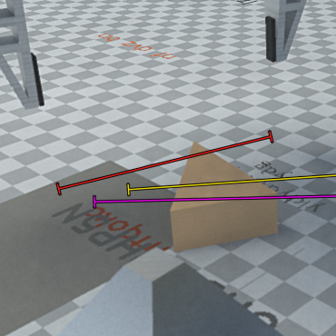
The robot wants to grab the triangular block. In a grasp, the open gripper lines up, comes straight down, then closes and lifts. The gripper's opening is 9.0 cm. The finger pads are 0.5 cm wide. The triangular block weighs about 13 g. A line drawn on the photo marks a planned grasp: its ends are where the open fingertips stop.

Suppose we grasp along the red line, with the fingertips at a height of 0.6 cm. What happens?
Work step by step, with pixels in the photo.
Open fingertips: (58, 188) and (270, 136)
Way in: clear.
Between the pads: nothing. They close 0.4 cm to the side of it.
Answer: The fingers miss it, and close on air.
